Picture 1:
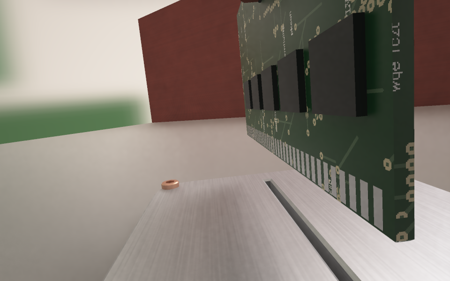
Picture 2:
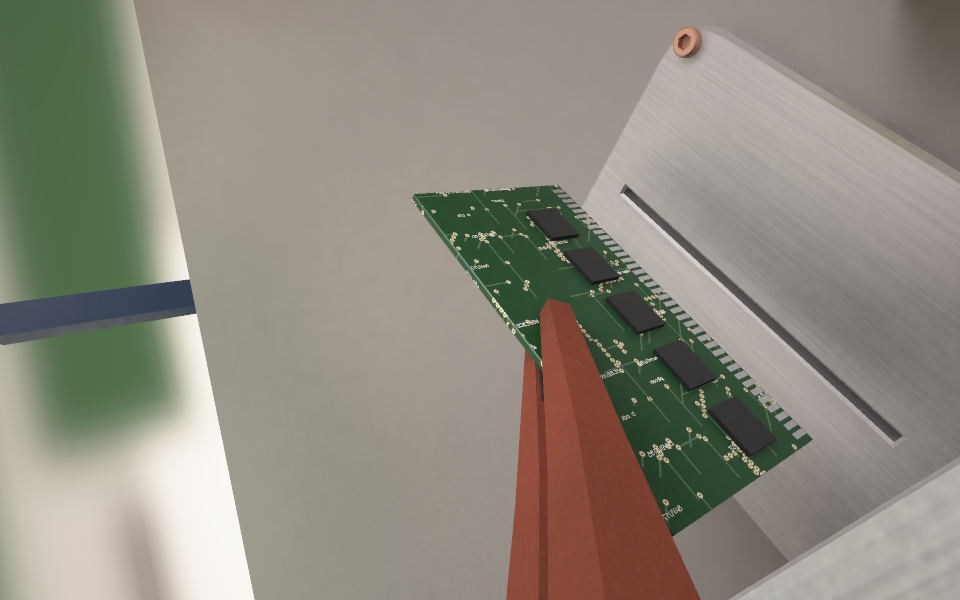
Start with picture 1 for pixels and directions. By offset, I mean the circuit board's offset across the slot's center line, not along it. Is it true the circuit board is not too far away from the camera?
No

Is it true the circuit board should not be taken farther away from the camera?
Yes

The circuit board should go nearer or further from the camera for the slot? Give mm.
Nearer, 6.5 mm.

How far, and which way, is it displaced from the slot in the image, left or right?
5.9 mm left

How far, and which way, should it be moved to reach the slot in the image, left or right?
5.9 mm right

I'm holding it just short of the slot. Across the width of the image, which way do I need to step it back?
To the right.
